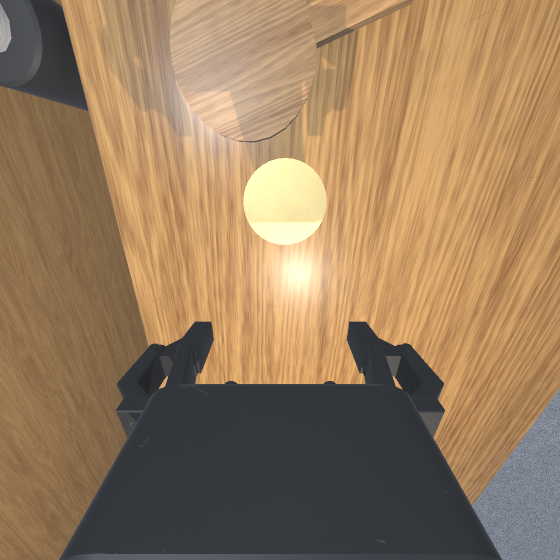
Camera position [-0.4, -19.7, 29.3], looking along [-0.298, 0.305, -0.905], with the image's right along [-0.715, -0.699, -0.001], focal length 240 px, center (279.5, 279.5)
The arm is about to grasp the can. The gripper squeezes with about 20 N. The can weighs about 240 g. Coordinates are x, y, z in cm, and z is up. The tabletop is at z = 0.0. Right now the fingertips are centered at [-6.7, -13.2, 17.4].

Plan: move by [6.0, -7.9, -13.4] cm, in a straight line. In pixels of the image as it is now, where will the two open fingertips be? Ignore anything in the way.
[250, 157] and [337, 157]

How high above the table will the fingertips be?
4.0 cm

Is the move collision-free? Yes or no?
No
